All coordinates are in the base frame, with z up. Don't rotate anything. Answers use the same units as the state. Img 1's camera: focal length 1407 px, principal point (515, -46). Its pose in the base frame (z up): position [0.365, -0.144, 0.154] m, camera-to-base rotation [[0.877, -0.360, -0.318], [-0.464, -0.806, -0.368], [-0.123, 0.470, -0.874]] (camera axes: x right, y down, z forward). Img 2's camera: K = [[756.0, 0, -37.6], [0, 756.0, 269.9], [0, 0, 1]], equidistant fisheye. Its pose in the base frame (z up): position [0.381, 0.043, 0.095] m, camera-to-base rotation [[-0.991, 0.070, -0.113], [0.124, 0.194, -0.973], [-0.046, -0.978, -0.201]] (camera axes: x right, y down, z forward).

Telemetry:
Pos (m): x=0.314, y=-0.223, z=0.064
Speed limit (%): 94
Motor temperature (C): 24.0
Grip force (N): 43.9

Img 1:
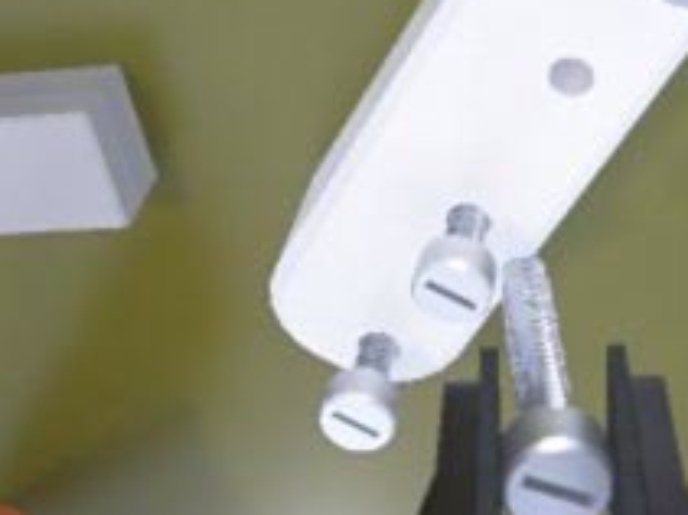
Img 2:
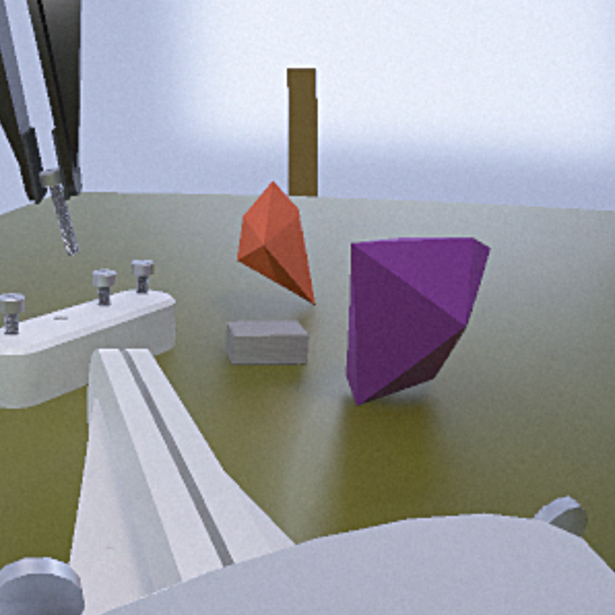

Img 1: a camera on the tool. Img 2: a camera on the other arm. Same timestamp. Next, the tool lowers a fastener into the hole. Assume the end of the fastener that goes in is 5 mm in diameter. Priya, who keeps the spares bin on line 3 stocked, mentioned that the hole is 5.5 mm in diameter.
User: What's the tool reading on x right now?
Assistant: 0.314 m
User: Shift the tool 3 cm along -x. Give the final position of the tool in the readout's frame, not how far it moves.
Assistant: x=0.284, y=-0.223, z=0.064
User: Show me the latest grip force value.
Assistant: 43.9 N
